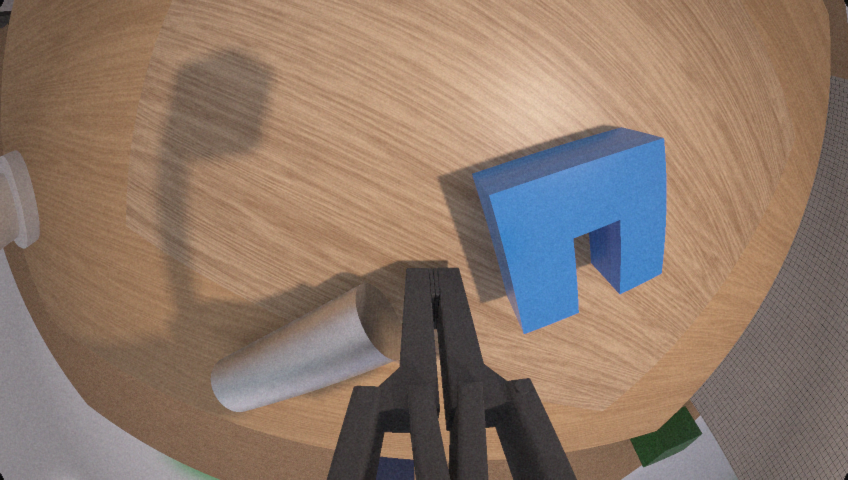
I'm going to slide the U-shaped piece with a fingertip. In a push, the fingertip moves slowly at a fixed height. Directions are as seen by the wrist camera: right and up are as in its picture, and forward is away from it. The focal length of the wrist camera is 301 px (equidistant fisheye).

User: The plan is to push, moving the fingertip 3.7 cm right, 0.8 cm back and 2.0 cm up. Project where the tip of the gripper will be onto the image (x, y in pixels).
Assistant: (521, 240)

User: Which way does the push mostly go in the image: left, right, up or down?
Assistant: right

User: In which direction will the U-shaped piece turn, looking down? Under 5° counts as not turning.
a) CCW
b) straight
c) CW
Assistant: b

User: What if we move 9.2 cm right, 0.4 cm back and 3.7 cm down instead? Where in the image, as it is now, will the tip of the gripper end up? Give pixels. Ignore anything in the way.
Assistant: (613, 353)

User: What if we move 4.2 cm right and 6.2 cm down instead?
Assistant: (517, 406)

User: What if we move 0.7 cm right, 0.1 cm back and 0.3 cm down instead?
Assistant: (449, 295)

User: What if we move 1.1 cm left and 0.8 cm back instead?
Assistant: (406, 289)
